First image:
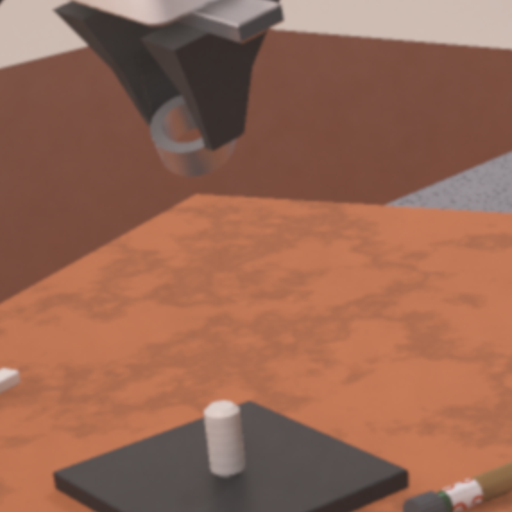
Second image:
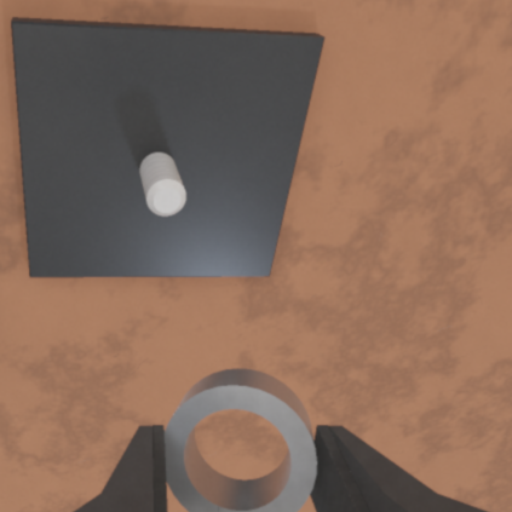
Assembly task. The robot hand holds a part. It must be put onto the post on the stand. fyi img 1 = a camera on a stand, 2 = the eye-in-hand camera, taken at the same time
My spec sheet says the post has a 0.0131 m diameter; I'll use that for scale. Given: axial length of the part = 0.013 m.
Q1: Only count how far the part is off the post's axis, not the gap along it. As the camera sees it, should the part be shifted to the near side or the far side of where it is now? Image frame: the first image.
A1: the near side

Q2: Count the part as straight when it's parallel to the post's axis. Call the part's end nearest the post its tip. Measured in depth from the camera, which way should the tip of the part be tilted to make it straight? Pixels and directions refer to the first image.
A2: Toward the camera

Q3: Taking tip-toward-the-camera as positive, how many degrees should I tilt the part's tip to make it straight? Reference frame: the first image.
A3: 33 degrees

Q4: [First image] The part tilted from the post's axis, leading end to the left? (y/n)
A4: No
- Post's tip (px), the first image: [221, 405]
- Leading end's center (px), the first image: [198, 147]
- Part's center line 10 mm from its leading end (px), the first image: [190, 127]
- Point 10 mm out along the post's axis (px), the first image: [218, 380]
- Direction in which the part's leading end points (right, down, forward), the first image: [0.14, 0.50, 0.85]
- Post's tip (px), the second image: [167, 200]
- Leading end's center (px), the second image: [241, 434]
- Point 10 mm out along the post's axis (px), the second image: [171, 214]
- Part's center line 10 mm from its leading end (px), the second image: [237, 454]
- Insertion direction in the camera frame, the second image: [-0.11, -0.60, 0.79]
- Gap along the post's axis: 95 mm
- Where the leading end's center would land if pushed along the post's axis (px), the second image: [171, 211]
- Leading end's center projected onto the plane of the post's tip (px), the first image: [227, 401]
